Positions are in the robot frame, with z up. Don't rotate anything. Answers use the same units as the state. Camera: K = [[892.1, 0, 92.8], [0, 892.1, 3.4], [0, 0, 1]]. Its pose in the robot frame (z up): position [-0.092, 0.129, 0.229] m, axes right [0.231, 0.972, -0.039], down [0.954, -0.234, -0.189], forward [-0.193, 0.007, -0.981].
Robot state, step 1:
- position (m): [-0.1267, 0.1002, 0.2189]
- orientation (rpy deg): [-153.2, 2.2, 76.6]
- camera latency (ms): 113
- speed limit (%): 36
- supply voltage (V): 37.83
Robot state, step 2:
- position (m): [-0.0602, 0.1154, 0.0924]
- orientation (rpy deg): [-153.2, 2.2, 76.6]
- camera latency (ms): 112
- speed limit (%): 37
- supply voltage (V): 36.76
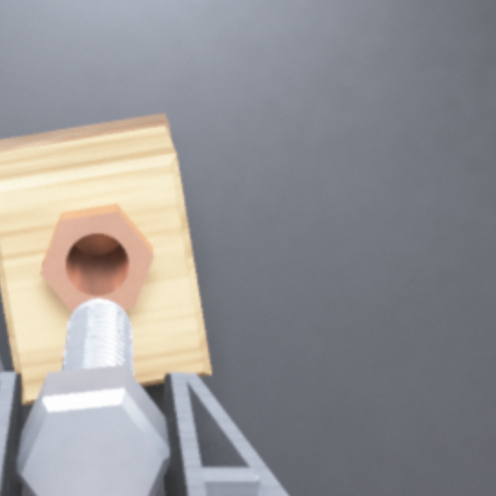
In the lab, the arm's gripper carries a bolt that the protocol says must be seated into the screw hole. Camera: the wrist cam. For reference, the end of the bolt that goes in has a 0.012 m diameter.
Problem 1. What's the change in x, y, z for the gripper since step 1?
[0.0665, 0.0152, -0.1265]
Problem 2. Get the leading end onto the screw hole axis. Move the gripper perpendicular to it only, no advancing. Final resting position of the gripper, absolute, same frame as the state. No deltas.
[-0.0652, 0.1163, 0.0937]
